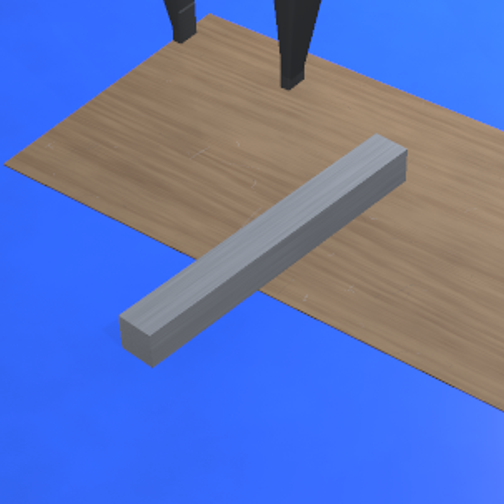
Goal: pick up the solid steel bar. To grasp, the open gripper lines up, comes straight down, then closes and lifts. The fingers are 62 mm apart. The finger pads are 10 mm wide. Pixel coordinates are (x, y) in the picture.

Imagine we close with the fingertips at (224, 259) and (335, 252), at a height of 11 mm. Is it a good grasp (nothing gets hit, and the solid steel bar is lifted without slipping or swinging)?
No
